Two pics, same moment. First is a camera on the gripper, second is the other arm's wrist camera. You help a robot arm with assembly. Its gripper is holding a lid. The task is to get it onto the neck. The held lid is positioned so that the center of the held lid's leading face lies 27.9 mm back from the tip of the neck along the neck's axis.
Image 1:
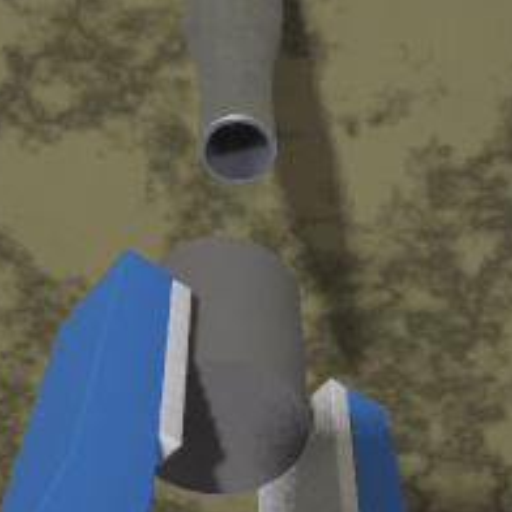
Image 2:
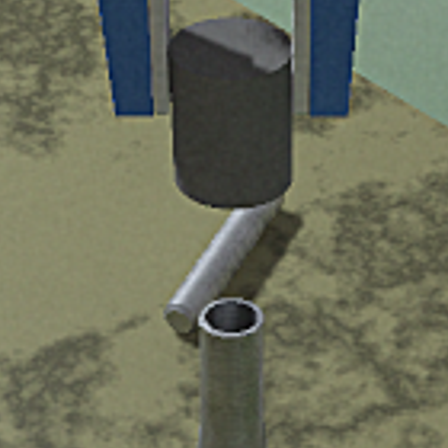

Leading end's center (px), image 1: [221, 301]
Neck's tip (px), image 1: [237, 151]
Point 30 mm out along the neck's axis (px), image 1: [241, 286]
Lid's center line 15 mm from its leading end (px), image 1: [219, 390]
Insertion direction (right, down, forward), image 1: [0.03, -0.59, 0.80]
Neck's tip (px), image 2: [231, 317]
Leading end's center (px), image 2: [233, 177]
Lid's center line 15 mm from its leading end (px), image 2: [231, 86]
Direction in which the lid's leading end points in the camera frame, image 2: [-0.03, 0.76, 0.65]
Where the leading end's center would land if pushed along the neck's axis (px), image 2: [234, 332]
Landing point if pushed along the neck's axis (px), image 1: [221, 175]

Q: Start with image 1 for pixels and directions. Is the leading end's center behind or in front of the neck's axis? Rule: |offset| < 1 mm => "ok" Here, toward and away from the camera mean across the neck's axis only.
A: Behind

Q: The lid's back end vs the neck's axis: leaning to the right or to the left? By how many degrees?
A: 0.9 degrees left
